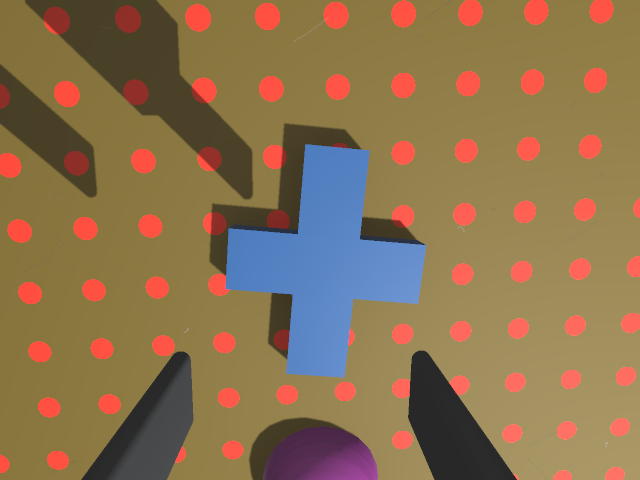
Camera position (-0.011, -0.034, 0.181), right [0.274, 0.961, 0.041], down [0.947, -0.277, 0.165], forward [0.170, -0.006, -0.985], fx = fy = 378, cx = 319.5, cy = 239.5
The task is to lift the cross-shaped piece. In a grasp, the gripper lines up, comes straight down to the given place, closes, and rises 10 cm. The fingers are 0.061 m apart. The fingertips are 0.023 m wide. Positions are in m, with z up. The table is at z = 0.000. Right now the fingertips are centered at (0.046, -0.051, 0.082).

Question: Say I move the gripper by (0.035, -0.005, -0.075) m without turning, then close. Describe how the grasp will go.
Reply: It's held firmly, and lifts cleanly.
